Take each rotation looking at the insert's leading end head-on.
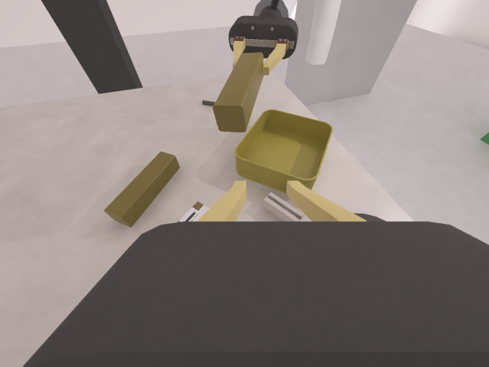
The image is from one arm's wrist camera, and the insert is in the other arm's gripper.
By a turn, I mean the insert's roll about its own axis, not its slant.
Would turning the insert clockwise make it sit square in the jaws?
yes

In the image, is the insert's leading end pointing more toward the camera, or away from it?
toward
